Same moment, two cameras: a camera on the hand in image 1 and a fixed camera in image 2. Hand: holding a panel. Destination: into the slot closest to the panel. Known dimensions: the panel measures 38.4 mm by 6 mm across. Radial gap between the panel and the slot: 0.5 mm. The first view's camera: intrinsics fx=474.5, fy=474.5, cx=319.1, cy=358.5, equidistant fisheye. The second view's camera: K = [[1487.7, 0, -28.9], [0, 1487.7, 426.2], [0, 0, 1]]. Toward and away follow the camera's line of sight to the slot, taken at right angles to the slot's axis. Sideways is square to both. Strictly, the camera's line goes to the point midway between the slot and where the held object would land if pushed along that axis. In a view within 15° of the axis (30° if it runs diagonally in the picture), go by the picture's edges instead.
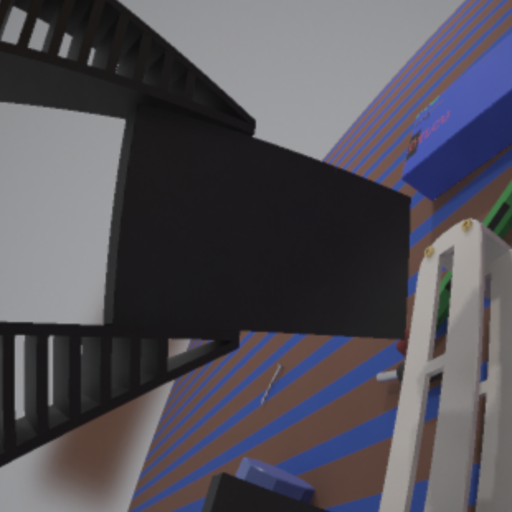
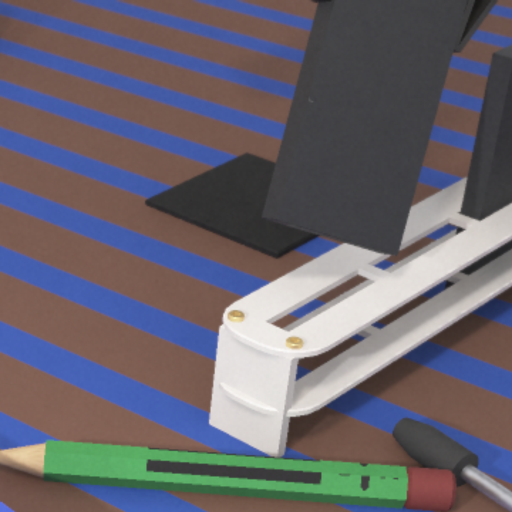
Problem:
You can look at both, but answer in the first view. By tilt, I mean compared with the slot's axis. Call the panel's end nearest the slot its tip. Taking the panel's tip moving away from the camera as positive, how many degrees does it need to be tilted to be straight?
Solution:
-29°
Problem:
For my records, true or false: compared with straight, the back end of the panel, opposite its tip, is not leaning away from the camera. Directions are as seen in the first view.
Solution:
True
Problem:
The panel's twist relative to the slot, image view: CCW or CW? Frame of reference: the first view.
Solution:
CW
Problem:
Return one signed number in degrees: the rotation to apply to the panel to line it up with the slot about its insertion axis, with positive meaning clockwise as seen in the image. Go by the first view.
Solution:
-21
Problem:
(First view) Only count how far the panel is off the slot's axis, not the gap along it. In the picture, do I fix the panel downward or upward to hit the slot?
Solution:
Fix it downward in the picture.
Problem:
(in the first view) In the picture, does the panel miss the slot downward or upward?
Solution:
It misses upward in the picture.
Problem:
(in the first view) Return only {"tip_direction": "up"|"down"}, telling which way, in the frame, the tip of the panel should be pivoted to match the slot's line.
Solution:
{"tip_direction": "down"}
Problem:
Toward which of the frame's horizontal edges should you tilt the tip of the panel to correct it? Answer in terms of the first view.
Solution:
Toward the bottom edge
